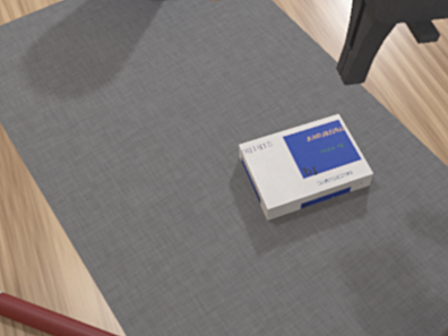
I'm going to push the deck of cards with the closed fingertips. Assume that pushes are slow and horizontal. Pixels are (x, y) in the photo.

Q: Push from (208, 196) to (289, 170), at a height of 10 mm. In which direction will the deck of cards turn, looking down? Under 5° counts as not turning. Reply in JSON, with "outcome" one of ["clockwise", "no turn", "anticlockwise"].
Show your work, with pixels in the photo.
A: In the photo, it goes mostly right.
The center of mass is at (304, 165).
The push's line passes through the center of mass.
Pushing right, through the center of mass, slides it with almost no turn.
Answer: {"outcome": "no turn"}
